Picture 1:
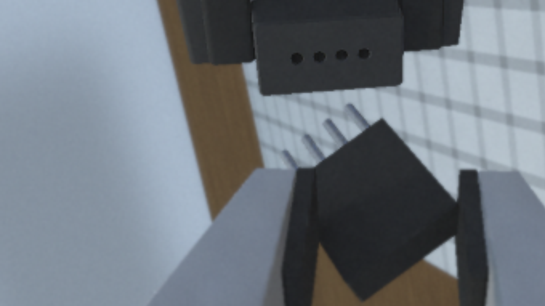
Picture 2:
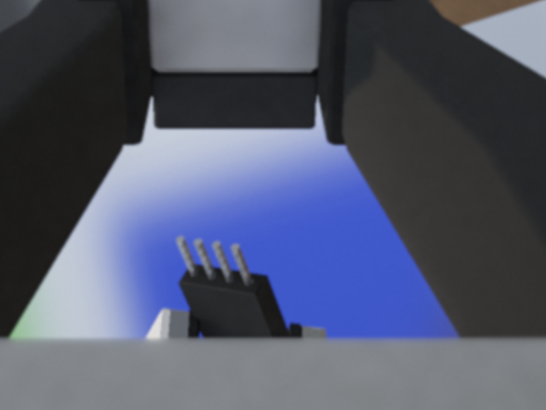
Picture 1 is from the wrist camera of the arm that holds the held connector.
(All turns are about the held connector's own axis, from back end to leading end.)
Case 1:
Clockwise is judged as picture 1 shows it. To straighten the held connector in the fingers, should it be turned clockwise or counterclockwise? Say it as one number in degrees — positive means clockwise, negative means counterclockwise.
26

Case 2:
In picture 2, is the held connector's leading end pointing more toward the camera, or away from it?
Toward

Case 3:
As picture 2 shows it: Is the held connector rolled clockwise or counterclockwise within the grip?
Clockwise

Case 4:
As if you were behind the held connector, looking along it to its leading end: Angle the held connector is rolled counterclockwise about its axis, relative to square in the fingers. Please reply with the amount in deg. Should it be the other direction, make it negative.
26
